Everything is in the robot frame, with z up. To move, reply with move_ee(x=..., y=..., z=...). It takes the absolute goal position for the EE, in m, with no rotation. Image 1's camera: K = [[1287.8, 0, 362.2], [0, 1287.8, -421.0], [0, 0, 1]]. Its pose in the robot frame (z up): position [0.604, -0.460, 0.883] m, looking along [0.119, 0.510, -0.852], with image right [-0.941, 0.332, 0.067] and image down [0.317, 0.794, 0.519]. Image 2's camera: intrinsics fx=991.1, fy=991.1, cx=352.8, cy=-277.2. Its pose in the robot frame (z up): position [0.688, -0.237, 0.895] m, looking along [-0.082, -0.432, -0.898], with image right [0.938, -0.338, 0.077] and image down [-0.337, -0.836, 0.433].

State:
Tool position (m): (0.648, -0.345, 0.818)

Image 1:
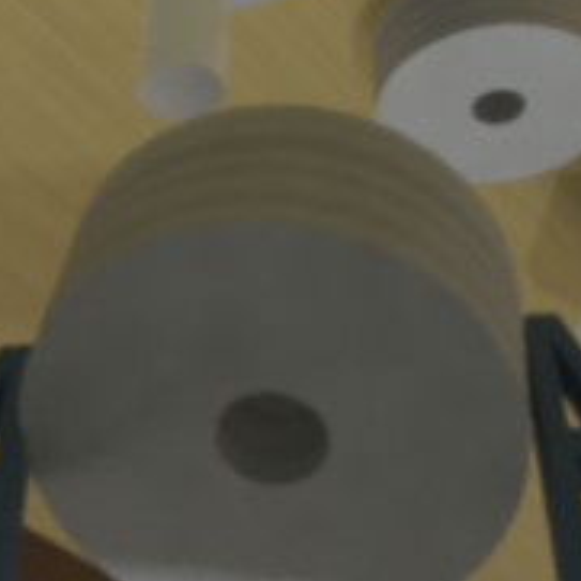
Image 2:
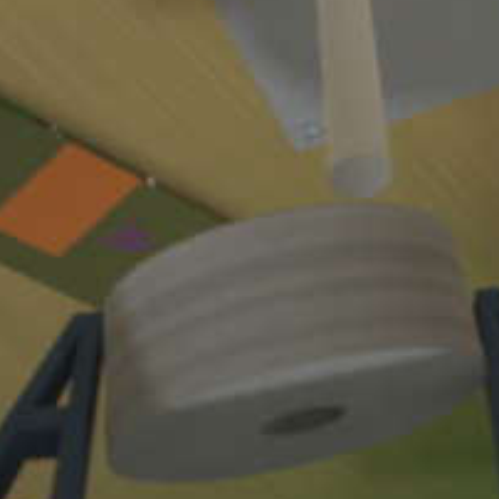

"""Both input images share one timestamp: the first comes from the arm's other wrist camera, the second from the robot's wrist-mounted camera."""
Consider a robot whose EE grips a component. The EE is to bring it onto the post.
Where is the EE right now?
(0.648, -0.345, 0.818)
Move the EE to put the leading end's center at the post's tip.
move_ee(x=0.657, y=-0.354, z=0.799)
